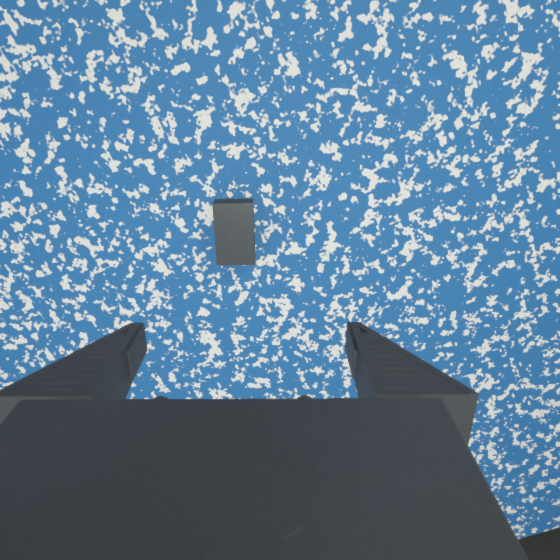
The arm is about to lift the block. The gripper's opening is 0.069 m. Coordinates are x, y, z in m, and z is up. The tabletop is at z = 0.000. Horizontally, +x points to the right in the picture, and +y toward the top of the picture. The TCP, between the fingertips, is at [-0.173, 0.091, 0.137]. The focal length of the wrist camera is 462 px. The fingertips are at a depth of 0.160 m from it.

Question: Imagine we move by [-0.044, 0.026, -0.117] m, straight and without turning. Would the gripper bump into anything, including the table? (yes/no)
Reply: no

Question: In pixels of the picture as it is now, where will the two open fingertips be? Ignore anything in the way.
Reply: [114, 190] and [238, 190]

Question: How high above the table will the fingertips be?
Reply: 0.019 m

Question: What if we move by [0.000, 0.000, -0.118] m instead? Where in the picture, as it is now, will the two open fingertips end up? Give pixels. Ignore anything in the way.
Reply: [198, 233] and [316, 233]

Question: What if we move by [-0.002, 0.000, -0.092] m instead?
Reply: [186, 248] and [317, 248]
